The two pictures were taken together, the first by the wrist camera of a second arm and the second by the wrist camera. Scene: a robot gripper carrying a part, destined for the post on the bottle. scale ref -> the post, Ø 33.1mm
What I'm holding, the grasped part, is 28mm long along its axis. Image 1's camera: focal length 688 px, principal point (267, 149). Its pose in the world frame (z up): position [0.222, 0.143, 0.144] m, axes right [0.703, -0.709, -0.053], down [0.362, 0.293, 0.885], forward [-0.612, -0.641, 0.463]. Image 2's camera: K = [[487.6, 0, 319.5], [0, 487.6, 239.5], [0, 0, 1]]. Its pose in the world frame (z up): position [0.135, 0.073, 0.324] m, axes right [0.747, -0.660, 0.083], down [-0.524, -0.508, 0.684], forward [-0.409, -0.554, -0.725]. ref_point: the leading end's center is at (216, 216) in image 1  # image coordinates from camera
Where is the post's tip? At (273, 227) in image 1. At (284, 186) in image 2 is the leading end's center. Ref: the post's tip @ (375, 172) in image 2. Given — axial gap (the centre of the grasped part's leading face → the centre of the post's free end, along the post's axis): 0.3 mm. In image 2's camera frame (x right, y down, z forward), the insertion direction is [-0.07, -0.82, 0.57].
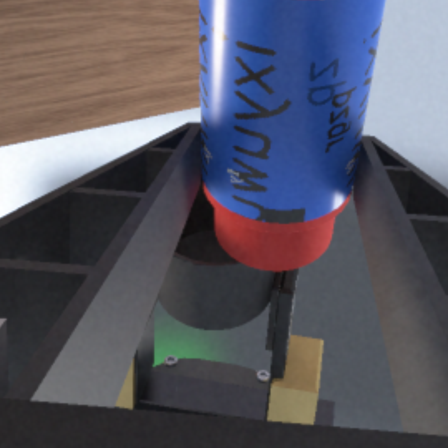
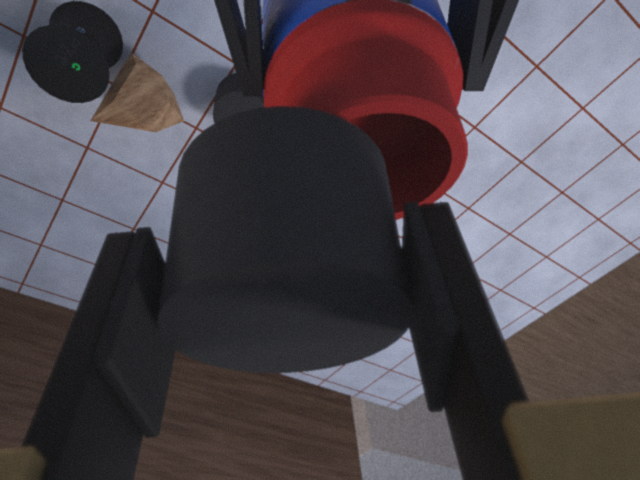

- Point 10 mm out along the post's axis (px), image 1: (271, 251)
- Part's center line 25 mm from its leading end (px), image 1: (215, 273)
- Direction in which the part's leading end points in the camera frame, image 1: [0.06, -0.77, -0.64]
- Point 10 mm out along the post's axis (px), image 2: (383, 216)
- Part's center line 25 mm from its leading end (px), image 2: (287, 310)
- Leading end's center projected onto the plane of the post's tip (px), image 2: (284, 185)
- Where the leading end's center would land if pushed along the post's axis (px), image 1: (216, 215)
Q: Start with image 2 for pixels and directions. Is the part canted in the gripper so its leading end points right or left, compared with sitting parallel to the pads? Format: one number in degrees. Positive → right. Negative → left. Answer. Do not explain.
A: 0
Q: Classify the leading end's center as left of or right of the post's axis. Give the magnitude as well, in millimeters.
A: Left, 17 mm
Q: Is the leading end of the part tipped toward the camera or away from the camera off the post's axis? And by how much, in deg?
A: 0°
